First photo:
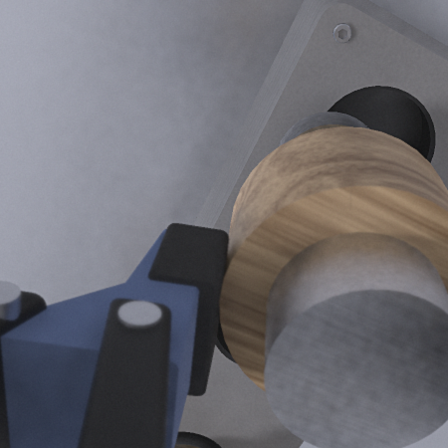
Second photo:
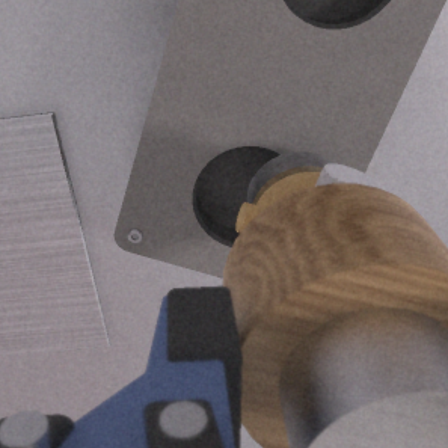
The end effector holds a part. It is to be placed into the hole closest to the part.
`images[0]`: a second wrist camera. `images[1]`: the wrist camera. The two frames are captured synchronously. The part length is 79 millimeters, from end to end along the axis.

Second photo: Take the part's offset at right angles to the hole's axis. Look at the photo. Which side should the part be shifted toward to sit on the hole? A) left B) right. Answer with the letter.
A
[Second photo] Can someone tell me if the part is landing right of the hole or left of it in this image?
It's landing right of it.
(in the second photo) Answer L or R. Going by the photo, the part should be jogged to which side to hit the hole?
L
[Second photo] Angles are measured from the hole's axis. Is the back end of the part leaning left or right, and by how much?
Right, 2°
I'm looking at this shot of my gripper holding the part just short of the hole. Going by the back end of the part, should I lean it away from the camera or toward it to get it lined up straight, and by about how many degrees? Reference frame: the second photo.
Toward the camera, 3°
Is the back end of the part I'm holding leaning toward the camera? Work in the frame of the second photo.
No.
